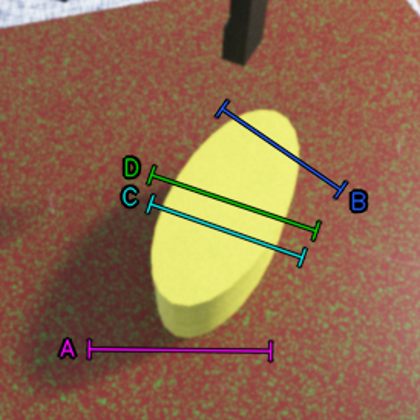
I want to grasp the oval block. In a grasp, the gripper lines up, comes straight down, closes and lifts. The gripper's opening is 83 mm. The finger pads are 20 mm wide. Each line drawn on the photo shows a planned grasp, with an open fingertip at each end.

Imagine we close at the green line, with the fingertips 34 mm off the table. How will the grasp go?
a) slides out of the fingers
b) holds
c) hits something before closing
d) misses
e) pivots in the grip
b
